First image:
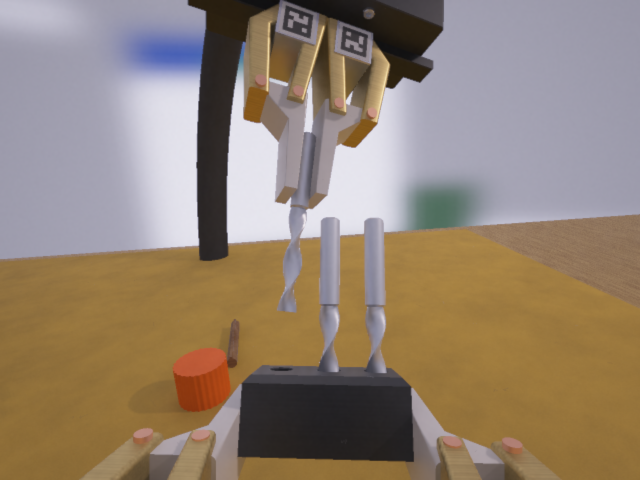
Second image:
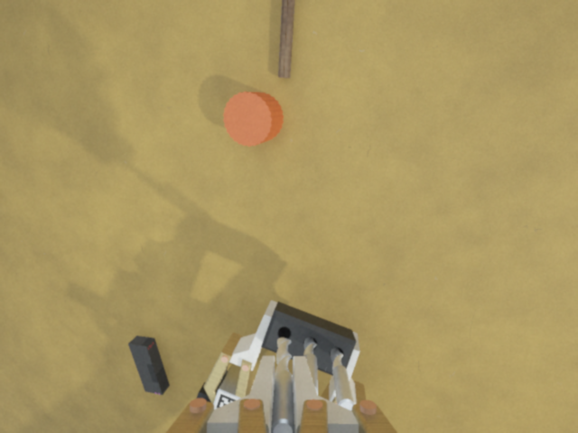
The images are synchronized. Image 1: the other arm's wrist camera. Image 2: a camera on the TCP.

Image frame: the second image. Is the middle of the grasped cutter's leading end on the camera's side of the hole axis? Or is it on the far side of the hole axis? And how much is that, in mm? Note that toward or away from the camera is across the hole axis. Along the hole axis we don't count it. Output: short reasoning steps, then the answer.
The second image: leading end at (284, 341), hole at (284, 333)
The first image: leading end at (286, 311), hole at (281, 369)
Let g be the gap along the axis, d the offset away from the second image's camera, and s the offset to the right in the second image
s ≈ 1.1 mm
In the second image it looks 3.8 mm out along the axis: 0.34 g + 0.94 d - 0.01 s = 3.8
In the first image it looks 20.7 mm out along the axis: 0.99 g - 0.15 d = 20.7
Solving: g = 20.4 mm, d = -3.3 mm
So: 3.3 mm to the camera's side
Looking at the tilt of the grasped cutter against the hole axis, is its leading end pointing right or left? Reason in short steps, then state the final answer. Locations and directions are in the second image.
Leading end at (284, 341)
50 mm back along its center line: (283, 389)
If it were straight, that would be at (272, 388)
The difference has a component of 10.7 px right
At about 2.56 px/mm, that's 10.7 / 2.56 = 4.2 mm
Its rear end leans asin(4.2 / 50) = 5° that way, so its leading end points left
So: left
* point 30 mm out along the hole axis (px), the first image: (284, 285)
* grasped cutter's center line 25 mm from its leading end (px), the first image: (294, 248)
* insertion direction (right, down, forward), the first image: [-0.02, 0.98, -0.21]
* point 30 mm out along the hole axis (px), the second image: (279, 353)
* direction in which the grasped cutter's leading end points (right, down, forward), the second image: [-0.01, 0.02, 1.00]
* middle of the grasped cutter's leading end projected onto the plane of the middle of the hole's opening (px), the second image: (287, 328)
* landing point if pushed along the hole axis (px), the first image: (284, 367)
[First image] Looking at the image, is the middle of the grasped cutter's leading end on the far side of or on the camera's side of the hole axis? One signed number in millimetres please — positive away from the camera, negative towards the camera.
3.3
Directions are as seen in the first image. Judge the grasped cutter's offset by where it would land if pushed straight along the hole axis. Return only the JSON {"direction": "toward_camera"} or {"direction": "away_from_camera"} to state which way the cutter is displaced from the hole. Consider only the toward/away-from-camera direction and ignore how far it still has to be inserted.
{"direction": "away_from_camera"}
